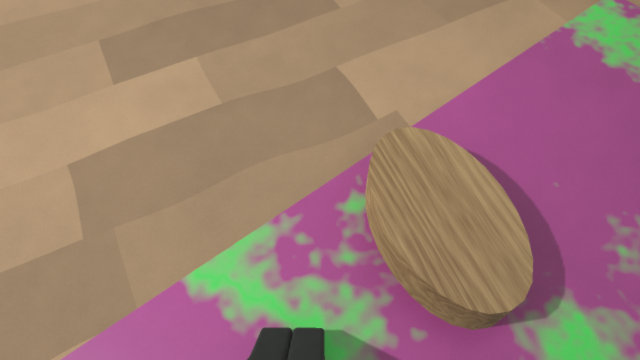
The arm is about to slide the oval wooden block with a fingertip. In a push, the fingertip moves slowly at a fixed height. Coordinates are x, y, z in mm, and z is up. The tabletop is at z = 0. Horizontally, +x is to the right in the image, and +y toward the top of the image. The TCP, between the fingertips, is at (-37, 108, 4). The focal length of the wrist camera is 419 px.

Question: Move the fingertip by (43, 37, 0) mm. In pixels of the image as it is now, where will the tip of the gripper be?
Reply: (411, 238)

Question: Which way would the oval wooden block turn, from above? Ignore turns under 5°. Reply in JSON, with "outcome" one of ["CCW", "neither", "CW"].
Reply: {"outcome": "neither"}
